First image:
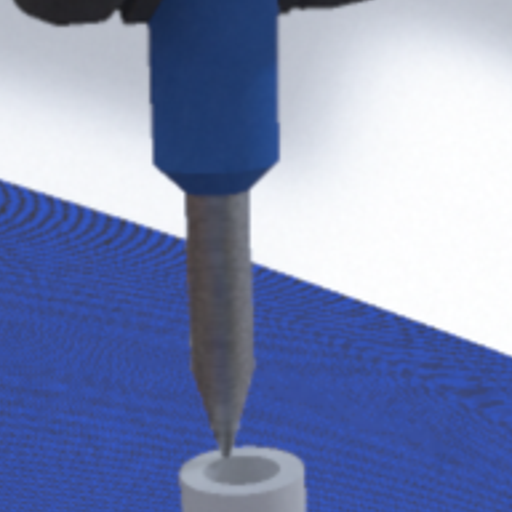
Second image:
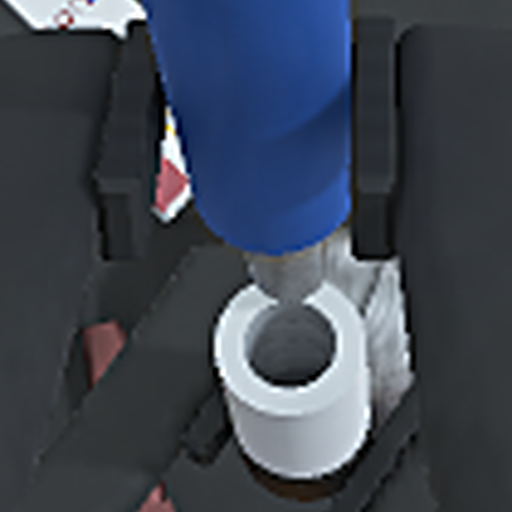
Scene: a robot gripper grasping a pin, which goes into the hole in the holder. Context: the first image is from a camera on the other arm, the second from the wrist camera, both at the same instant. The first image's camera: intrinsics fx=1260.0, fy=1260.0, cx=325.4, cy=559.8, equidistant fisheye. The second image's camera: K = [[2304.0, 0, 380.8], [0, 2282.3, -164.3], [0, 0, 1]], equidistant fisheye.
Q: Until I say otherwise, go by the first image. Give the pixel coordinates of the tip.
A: (225, 455)

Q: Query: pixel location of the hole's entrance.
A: (241, 469)

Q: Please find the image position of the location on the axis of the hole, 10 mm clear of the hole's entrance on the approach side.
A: (235, 340)

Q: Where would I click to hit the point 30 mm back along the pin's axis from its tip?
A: (213, 57)

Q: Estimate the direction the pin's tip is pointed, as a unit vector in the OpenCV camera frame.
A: [0.00, 0.88, 0.47]

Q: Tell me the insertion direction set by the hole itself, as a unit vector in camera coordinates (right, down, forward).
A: [0.02, 0.89, 0.45]

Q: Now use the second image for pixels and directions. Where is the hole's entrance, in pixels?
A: (290, 344)

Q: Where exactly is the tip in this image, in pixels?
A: (294, 298)

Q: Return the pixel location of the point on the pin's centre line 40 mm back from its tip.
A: (253, 46)

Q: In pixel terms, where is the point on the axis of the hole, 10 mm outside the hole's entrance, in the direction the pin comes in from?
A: (281, 291)

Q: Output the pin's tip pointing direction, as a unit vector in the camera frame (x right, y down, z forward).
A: [0.01, 0.48, 0.88]

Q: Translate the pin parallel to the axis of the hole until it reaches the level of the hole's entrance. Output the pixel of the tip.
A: (294, 299)

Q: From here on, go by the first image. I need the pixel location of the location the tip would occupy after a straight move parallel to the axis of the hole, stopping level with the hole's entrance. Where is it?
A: (226, 457)

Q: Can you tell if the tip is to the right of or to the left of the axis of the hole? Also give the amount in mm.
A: Left, 1.1 mm

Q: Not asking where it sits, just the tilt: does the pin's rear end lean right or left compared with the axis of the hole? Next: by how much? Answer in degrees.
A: Right, 1°

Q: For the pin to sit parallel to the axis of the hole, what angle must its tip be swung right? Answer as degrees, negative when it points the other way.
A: 1

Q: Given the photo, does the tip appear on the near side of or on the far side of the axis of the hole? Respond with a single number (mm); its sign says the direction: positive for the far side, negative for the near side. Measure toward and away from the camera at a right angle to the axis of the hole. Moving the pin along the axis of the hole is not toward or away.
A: 2.7

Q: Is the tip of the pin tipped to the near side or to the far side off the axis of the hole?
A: Far side
